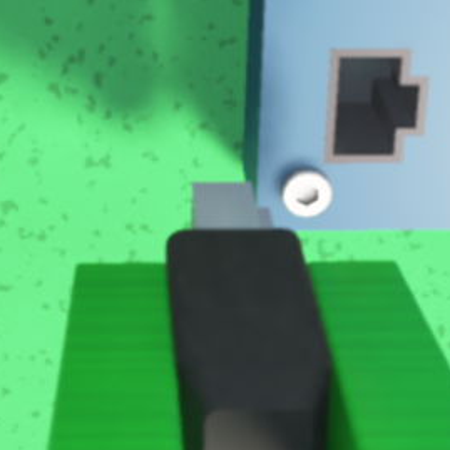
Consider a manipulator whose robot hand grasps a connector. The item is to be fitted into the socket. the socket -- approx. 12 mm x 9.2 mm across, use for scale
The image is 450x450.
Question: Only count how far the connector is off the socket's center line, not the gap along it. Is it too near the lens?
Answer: No
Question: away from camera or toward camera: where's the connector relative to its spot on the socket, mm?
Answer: away from camera, 8.2 mm
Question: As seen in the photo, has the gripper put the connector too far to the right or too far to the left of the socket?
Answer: It has put it too far to the left.
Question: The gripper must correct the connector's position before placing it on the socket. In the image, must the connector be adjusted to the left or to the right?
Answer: To the right
